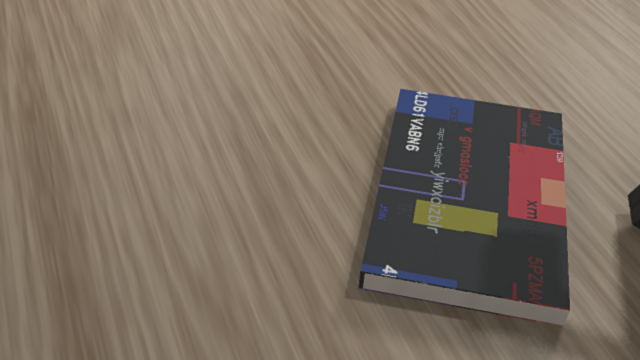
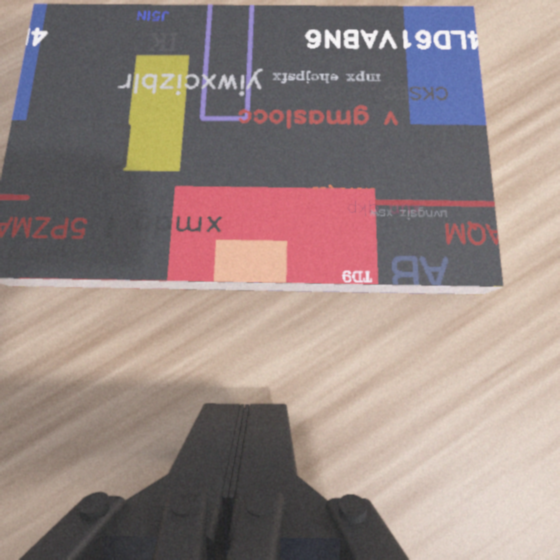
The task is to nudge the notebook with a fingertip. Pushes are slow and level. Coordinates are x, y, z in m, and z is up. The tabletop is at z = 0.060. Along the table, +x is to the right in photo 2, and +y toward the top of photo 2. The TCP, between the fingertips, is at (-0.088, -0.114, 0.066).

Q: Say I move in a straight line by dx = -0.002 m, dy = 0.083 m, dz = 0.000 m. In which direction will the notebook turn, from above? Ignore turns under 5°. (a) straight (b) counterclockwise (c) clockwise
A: a

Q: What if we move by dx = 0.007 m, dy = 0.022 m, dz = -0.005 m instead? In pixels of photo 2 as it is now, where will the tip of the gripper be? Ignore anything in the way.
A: (273, 351)
